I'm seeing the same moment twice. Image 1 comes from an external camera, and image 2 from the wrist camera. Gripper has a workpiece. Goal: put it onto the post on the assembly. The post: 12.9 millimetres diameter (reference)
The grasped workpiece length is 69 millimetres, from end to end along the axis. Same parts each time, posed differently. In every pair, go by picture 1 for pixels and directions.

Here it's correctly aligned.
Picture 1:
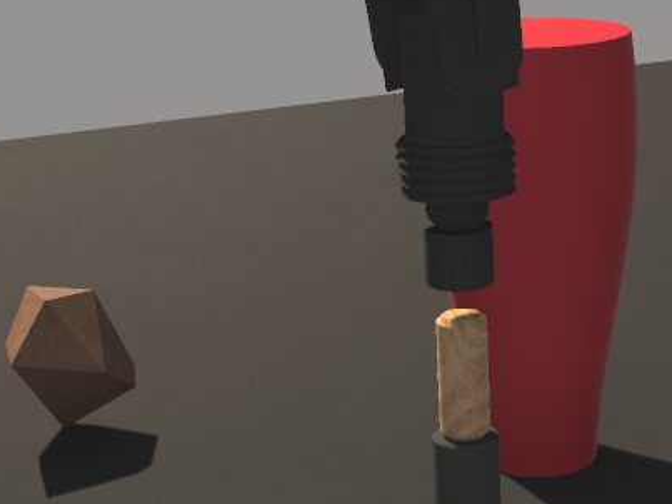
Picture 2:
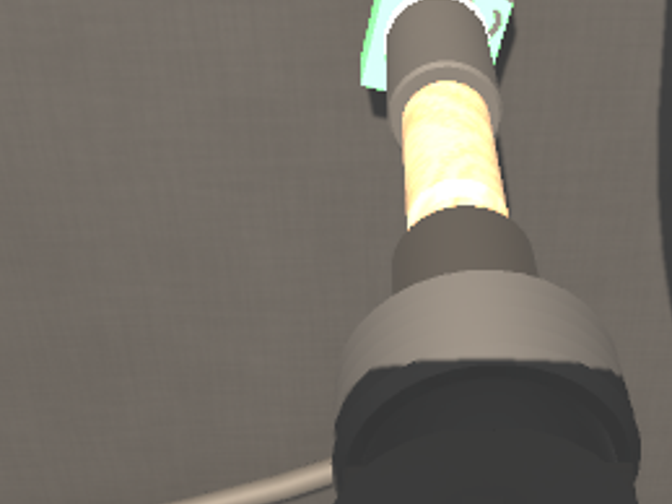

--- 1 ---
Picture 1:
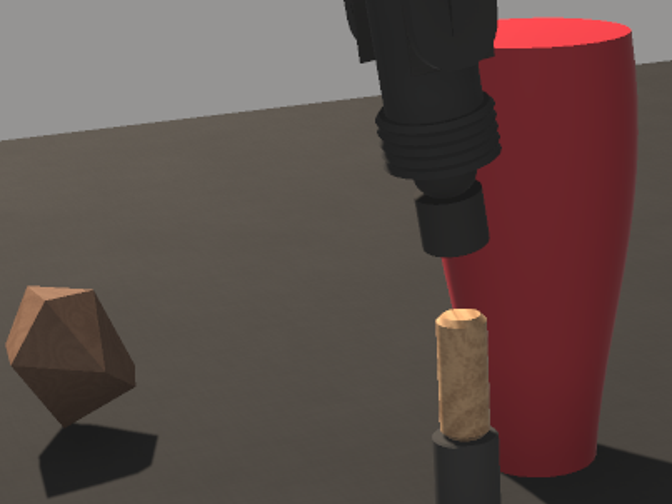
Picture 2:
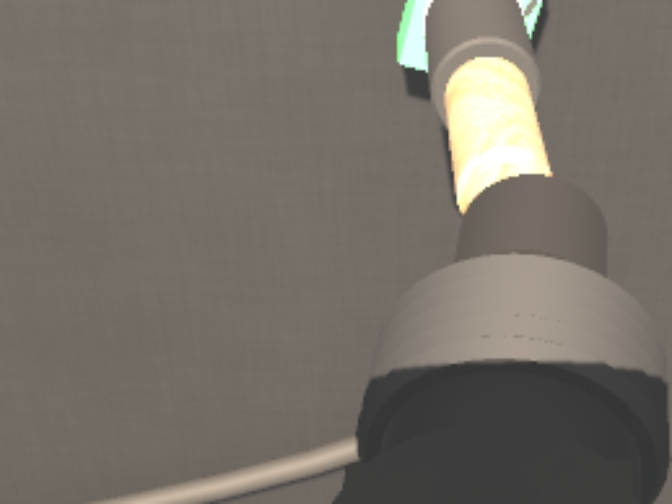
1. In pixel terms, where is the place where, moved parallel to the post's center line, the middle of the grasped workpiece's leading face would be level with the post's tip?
x=458, y=308
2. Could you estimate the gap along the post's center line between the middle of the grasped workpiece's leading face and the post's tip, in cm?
1.74 cm

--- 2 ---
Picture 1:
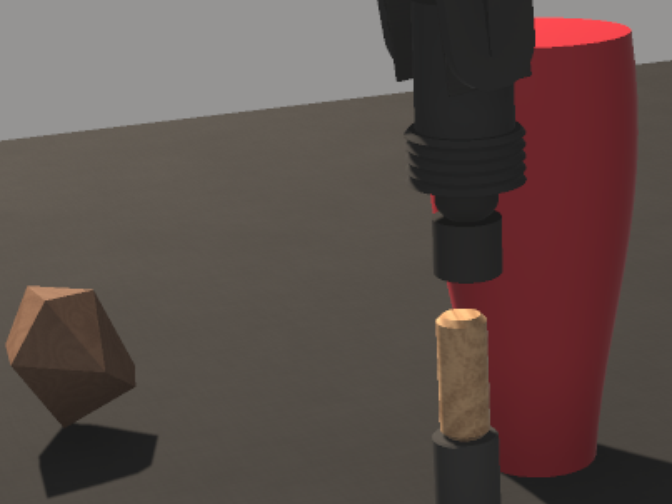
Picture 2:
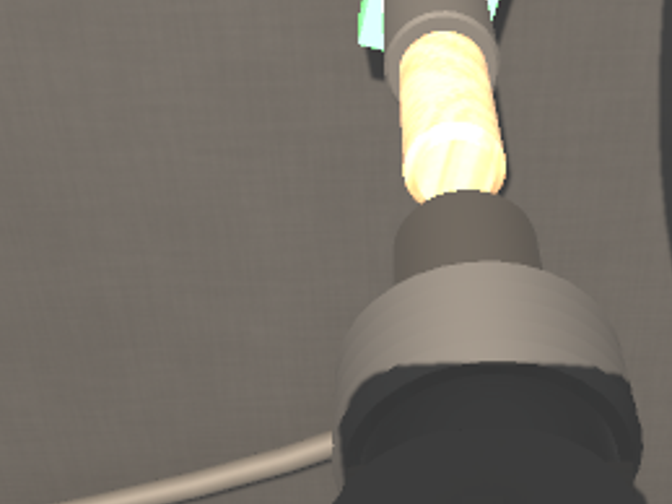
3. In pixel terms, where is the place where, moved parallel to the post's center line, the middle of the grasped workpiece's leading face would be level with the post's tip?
x=469, y=318
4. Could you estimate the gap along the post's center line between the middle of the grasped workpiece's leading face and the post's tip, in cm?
1.19 cm

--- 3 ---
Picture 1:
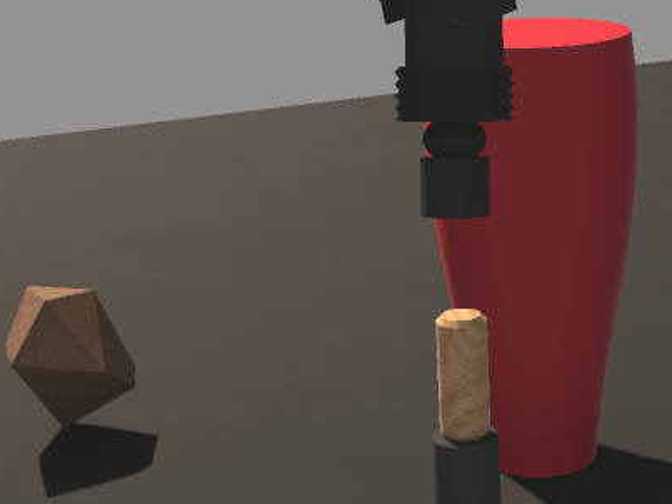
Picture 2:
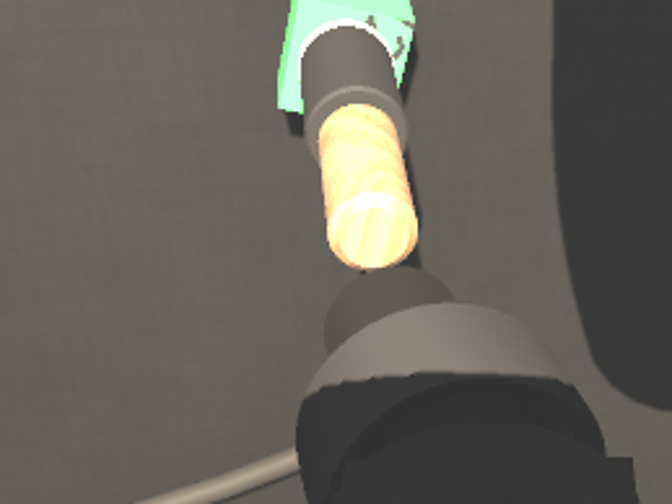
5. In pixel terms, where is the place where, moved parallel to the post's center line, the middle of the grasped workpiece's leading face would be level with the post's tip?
x=458, y=312
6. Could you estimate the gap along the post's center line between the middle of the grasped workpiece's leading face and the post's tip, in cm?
2.53 cm

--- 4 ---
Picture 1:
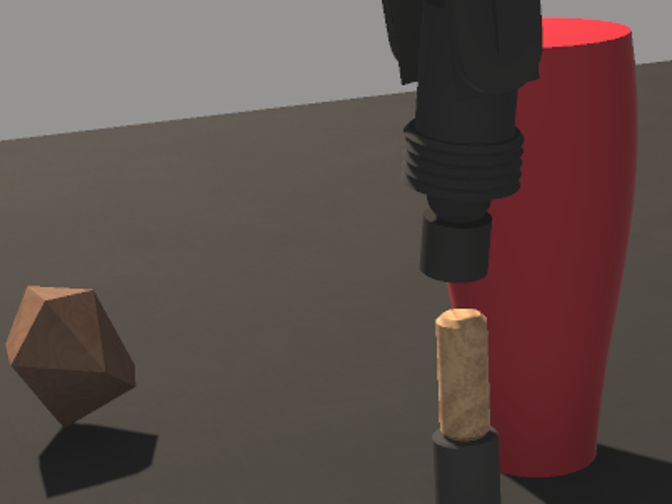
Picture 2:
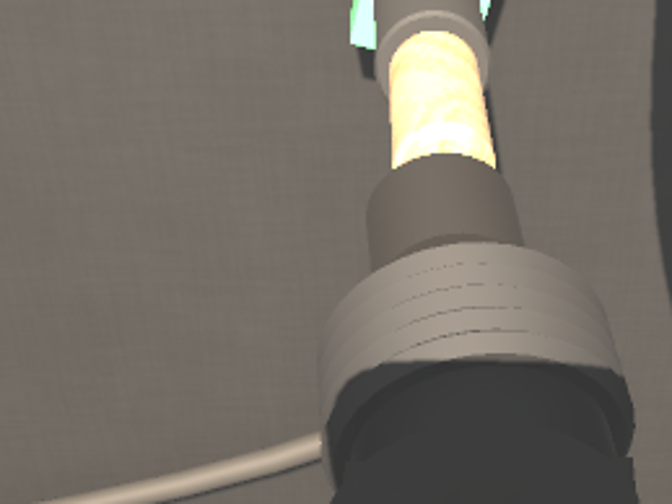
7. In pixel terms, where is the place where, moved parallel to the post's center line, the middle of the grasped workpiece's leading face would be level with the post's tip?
x=455, y=313
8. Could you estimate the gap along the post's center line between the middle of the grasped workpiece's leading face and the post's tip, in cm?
1.15 cm
